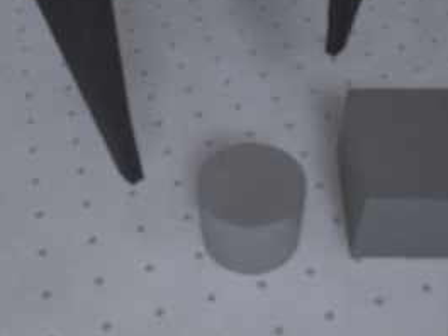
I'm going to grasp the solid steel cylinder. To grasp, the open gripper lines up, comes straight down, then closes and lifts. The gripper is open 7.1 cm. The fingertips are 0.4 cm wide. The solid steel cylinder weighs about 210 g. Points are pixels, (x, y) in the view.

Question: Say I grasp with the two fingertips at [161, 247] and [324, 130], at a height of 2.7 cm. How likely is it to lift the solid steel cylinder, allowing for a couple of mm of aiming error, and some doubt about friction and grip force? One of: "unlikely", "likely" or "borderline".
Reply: borderline
